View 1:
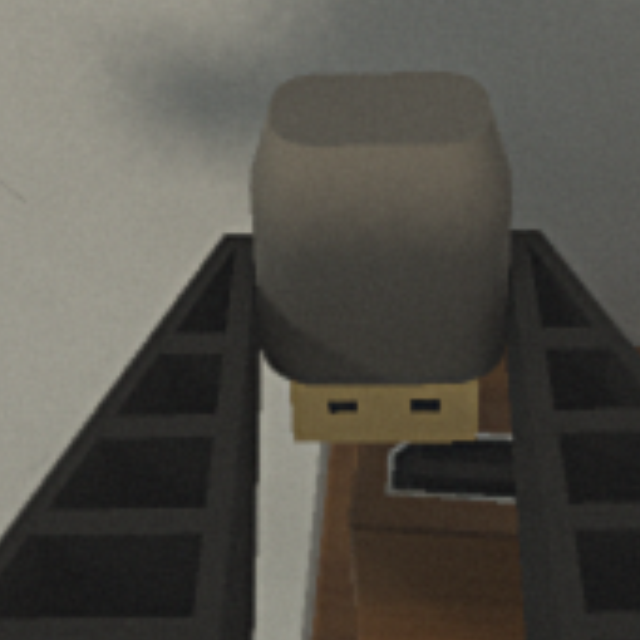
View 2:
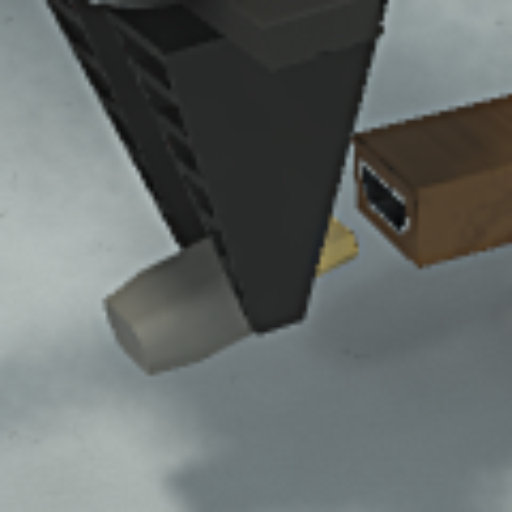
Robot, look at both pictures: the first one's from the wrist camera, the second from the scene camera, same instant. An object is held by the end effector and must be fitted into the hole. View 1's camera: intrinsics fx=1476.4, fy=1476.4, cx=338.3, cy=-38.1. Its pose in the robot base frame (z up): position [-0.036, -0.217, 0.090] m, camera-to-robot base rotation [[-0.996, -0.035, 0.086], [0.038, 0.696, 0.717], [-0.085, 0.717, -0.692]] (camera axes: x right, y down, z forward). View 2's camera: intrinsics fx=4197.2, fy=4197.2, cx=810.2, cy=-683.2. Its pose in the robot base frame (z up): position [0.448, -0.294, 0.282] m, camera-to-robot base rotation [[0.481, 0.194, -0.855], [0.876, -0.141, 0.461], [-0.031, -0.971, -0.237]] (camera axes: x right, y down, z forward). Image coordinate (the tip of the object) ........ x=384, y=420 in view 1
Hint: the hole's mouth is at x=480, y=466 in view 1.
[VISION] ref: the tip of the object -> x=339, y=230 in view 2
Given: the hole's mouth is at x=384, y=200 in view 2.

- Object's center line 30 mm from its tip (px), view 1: x=379, y=117
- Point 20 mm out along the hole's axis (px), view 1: x=489, y=342
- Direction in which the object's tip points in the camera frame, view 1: [0.03, 0.84, 0.54]
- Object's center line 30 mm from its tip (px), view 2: x=132, y=334
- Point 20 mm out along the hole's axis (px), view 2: x=244, y=236
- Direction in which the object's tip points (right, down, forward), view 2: [0.84, -0.36, 0.40]
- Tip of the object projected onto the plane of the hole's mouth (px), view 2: x=406, y=213
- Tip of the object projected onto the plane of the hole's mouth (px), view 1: x=386, y=476
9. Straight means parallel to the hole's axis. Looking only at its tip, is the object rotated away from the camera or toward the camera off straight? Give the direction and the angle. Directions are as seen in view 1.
Toward the camera, 13°
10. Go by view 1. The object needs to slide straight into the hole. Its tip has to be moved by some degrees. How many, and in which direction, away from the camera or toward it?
13 degrees, away from the camera.
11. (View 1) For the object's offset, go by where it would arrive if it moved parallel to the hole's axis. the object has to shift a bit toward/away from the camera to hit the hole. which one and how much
away, 1 mm
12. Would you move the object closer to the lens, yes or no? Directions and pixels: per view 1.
No
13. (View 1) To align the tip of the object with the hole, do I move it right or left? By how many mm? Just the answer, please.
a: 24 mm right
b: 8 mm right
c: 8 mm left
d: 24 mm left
b
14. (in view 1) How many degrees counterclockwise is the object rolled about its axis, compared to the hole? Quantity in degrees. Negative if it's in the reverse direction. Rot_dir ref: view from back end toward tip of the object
5
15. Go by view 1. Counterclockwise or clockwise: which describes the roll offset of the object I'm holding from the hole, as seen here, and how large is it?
Counterclockwise, 5°.
